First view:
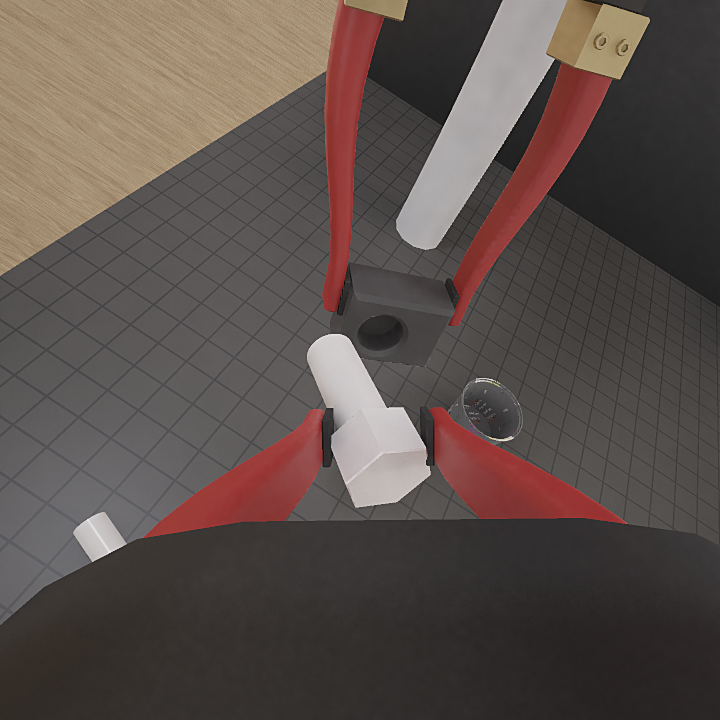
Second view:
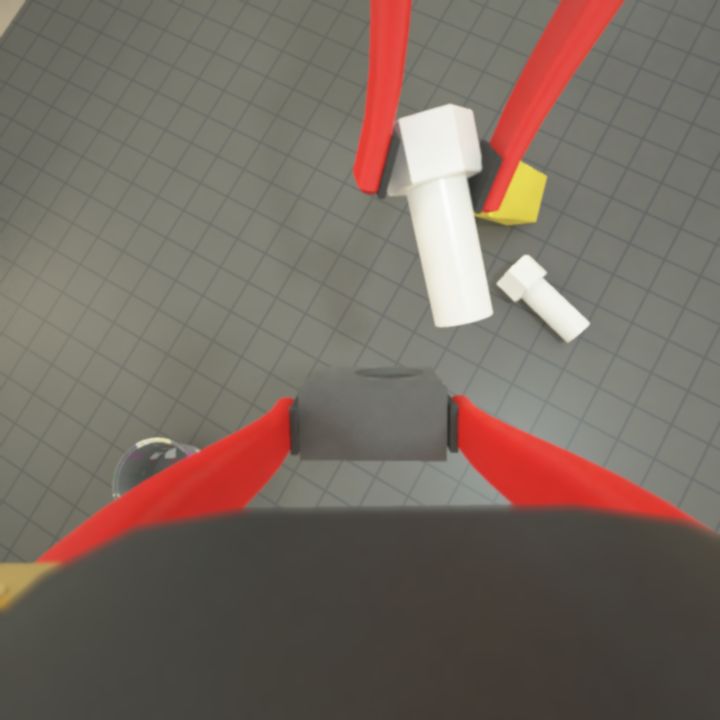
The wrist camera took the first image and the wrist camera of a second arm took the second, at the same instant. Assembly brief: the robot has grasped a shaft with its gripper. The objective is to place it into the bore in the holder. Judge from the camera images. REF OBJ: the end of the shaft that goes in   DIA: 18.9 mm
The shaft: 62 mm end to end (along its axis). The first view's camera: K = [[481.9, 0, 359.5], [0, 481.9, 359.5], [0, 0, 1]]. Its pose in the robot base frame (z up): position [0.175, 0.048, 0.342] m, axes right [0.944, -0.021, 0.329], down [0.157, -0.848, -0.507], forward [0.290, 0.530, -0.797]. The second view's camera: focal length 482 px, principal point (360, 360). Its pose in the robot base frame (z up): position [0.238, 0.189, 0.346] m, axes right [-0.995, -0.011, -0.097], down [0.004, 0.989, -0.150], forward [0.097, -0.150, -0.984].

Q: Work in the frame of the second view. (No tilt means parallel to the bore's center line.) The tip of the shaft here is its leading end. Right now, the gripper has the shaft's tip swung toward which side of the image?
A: Right

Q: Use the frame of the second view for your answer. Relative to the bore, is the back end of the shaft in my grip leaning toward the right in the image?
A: No

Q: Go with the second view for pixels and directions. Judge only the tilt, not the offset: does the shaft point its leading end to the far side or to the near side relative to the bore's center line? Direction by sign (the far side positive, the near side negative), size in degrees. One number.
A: 6

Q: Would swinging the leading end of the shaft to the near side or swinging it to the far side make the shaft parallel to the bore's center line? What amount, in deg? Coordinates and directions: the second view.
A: near side, 6°
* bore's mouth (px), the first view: (380, 336)
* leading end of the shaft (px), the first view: (330, 353)
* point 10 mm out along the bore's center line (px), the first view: (384, 351)
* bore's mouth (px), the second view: (389, 372)
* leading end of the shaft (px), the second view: (463, 319)
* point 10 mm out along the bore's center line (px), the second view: (389, 343)
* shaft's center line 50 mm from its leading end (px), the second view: (431, 164)
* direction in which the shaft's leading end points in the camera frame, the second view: [0.24, 0.95, 0.18]
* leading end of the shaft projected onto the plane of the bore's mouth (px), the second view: (463, 372)
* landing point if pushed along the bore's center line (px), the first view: (327, 324)

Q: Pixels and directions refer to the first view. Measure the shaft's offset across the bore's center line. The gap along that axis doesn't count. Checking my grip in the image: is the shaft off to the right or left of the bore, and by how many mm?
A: Left, 22 mm

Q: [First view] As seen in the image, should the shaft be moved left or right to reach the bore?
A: Right

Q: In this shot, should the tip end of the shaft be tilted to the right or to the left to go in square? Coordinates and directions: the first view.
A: It should be tilted to the right.

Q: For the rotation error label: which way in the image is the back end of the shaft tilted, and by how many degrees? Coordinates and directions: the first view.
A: Right, 14°
